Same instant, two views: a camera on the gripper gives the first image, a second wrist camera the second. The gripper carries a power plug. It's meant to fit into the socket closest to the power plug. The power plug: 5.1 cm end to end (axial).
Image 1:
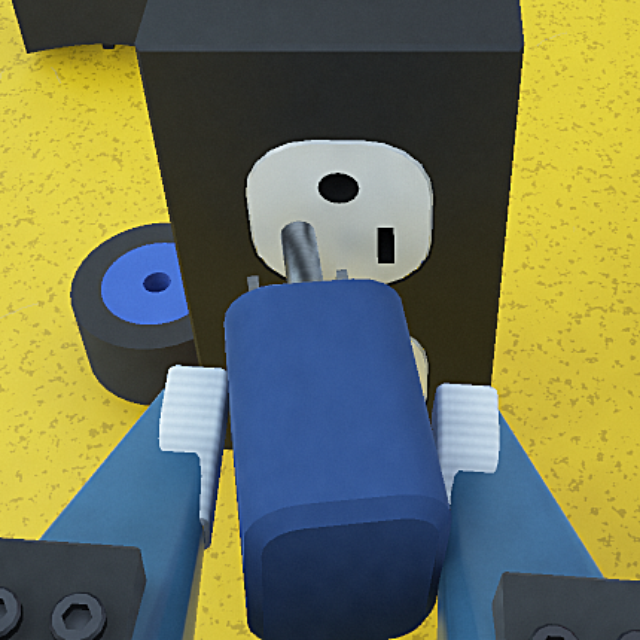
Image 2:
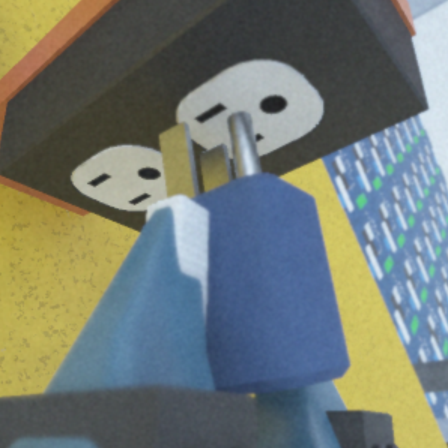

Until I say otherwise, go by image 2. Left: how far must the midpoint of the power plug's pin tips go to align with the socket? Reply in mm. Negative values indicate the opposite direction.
-7.3
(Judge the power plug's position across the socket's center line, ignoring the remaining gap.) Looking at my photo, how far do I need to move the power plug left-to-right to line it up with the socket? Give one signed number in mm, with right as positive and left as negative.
+7.3 mm
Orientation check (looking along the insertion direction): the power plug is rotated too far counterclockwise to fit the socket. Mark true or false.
False
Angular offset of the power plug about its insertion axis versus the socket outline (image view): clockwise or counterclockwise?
clockwise
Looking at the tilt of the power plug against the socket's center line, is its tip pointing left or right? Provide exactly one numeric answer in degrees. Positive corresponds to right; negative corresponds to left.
-7
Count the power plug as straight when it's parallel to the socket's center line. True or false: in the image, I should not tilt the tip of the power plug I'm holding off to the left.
True
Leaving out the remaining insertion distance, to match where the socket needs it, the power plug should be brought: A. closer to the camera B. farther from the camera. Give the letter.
B
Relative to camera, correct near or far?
Far
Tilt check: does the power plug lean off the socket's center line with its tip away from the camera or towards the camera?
Towards
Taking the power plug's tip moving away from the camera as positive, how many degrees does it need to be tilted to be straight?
9°
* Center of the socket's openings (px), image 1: (340, 219)
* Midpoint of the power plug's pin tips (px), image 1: (297, 261)
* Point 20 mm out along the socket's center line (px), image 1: (331, 327)
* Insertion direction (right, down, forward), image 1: [0.06, -0.72, 0.69]
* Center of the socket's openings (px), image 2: (249, 117)
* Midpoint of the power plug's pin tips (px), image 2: (214, 128)
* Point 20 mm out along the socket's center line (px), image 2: (255, 203)
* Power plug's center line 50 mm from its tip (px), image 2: (256, 386)
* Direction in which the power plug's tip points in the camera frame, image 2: [-0.16, -0.96, 0.24]
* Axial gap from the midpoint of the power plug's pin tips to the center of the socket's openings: 3.9 mm
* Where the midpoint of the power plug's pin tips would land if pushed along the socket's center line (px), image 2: (213, 112)
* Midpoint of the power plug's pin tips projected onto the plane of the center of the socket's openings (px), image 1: (299, 241)
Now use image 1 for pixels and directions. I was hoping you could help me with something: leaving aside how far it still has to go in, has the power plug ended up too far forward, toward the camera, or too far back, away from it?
back
